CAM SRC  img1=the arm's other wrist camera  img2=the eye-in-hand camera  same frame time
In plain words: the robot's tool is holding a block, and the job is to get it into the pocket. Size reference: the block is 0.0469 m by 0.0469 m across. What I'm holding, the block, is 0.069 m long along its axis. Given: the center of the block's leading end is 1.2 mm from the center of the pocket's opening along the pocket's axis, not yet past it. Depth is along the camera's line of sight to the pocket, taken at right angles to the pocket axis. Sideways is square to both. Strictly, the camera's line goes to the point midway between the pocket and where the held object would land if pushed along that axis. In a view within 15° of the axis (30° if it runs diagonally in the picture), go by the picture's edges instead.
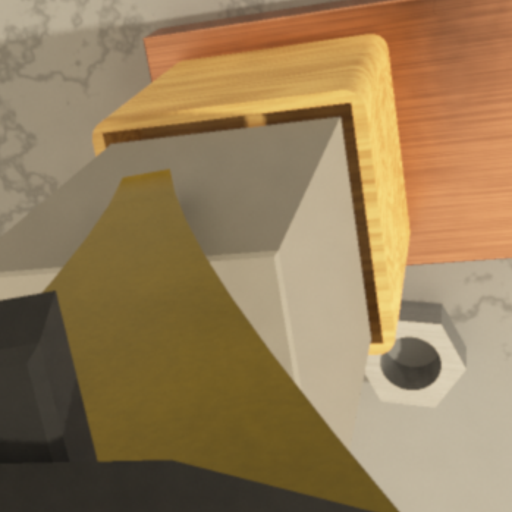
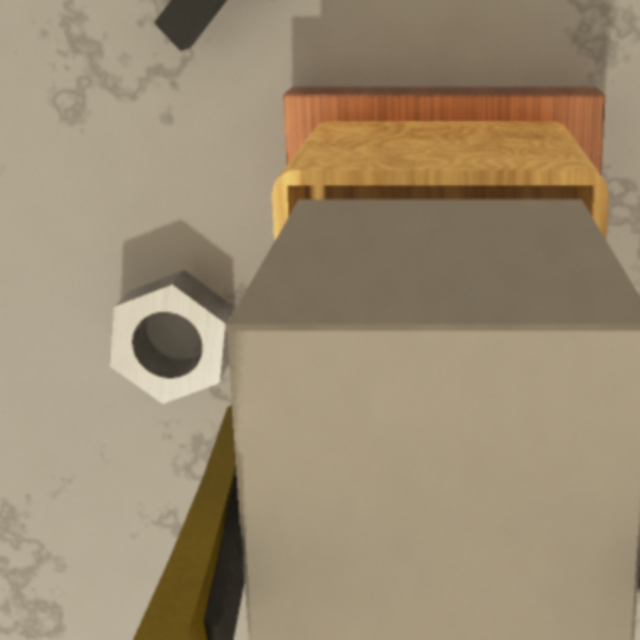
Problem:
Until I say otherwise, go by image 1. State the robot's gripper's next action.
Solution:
It's lined up and straight, so slide it straight in.
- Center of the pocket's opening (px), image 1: x=243, y=238
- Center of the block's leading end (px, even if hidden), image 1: x=241, y=240
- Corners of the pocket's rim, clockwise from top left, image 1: x=102, y=132, x=351, y=102, x=383, y=343, x=150, y=354
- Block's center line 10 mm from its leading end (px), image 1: x=231, y=259
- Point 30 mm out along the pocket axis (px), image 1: x=208, y=299
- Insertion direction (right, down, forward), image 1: [0.26, -0.35, 0.90]
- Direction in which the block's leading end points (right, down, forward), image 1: [0.26, -0.35, 0.90]
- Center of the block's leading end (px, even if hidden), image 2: x=440, y=333
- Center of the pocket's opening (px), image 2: x=440, y=331
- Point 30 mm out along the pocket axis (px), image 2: x=440, y=394
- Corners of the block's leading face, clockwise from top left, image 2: x=302, y=202, x=577, y=202, x=566, y=454, x=313, y=454
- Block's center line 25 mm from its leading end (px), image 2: x=440, y=384
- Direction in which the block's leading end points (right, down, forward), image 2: [0.00, -0.35, 0.94]
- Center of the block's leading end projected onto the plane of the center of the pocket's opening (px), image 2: x=440, y=331
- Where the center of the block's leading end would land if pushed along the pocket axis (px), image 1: x=242, y=238
